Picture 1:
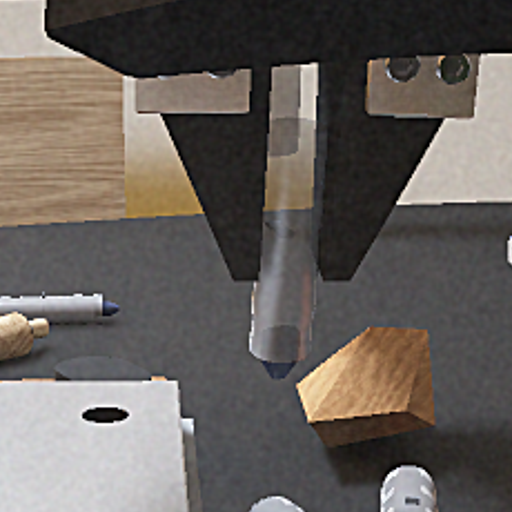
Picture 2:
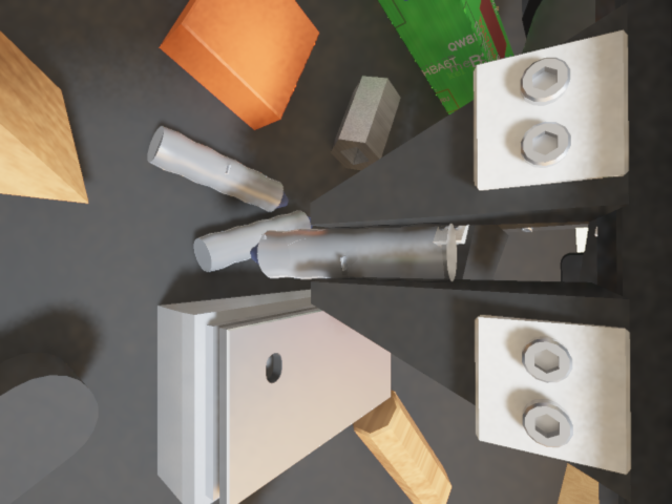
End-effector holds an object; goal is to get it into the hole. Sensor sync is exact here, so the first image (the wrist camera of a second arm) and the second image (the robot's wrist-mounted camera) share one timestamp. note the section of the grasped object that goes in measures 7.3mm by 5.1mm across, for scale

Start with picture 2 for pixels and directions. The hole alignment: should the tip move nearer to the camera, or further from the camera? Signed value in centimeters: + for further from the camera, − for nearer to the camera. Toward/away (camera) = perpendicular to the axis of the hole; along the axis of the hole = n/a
1.75
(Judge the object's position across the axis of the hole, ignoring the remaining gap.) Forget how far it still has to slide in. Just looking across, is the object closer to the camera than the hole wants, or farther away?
closer
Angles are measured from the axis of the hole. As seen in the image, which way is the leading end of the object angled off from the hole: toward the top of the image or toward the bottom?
bottom
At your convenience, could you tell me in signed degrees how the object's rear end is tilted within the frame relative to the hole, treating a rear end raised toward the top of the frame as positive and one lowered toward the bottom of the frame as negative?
+3°
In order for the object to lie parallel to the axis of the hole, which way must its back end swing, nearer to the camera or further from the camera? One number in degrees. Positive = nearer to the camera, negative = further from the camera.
8
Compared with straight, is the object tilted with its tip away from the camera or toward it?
It's tilted with its tip toward the camera.
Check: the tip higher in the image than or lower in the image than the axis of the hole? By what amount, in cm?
Higher, 2.82 cm
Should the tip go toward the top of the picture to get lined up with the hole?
No
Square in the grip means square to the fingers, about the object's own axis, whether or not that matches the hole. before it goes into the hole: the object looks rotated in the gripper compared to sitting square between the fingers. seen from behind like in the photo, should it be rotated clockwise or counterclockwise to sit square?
clockwise
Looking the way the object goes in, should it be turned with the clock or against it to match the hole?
With it
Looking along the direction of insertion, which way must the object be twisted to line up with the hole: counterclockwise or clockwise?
clockwise
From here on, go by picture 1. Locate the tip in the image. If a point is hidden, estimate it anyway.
(278, 376)
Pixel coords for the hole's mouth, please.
(105, 414)
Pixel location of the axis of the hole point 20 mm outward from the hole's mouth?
(102, 307)
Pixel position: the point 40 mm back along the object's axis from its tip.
(292, 171)
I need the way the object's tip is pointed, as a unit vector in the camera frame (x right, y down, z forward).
[0.02, 0.87, 0.49]
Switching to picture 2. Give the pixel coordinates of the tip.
(253, 254)
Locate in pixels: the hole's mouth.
(274, 368)
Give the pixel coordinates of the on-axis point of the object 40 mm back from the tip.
(410, 252)
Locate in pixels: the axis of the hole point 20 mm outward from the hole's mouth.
(331, 384)
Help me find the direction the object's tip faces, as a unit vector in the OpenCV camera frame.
[-0.88, 0.01, 0.47]
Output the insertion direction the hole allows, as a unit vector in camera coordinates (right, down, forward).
[-0.80, 0.00, 0.60]
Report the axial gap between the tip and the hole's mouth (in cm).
0.29 cm
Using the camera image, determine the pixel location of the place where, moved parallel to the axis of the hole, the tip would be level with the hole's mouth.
(245, 254)
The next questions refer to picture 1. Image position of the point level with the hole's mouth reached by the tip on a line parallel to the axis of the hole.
(277, 390)
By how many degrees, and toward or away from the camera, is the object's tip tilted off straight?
9 degrees, away from the camera.
